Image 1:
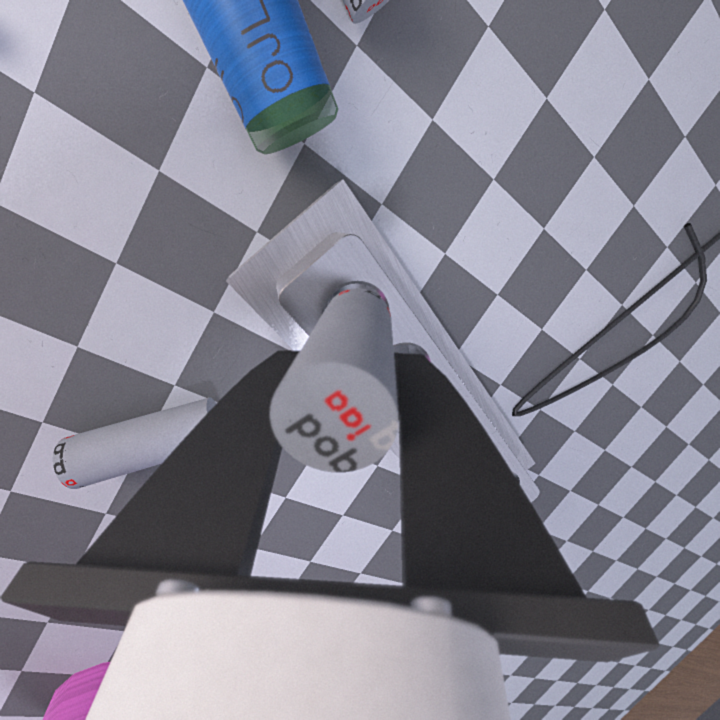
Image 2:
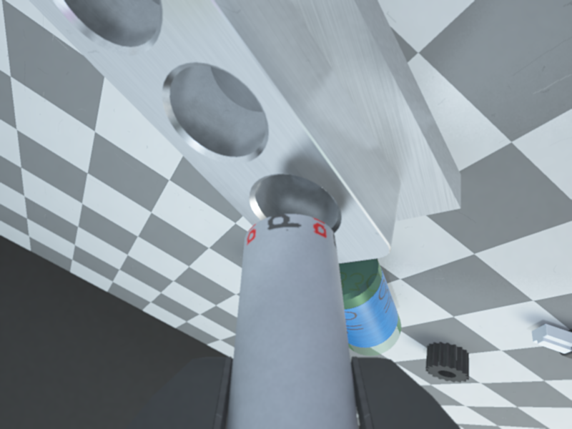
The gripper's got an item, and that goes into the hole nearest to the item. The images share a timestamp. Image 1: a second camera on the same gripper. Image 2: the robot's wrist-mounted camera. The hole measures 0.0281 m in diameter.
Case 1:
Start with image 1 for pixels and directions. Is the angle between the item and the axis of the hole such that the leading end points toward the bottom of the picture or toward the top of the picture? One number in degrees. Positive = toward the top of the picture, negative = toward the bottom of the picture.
1.4
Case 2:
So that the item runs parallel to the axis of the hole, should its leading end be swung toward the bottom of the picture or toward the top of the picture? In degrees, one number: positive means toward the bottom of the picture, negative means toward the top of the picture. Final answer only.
1.4
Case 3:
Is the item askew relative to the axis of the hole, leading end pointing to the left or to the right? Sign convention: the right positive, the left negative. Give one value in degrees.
18.2
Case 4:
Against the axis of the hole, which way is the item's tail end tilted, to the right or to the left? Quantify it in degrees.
left, 18.2°
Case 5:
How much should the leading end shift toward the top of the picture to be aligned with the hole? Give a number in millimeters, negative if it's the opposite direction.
-1
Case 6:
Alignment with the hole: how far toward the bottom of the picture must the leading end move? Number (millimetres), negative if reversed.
1
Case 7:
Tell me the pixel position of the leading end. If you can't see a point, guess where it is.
(357, 321)
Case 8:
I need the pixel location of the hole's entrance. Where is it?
(356, 316)
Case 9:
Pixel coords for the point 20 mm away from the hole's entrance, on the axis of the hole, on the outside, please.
(368, 328)
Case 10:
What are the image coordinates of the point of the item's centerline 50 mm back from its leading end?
(344, 374)
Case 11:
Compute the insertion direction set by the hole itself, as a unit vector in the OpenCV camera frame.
[-0.25, -0.36, 0.90]
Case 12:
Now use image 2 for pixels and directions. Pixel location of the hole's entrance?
(294, 210)
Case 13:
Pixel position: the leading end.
(290, 243)
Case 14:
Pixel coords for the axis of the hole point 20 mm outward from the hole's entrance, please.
(273, 260)
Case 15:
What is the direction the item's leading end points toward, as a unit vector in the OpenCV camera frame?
[0.00, -0.75, 0.66]
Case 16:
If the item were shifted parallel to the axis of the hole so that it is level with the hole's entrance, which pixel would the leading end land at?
(301, 214)
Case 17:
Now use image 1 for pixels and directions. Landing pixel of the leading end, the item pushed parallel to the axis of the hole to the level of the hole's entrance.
(350, 314)
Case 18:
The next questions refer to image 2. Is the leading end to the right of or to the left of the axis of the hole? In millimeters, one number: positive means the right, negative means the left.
3
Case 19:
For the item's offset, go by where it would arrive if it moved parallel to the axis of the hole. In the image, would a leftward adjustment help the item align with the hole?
Yes
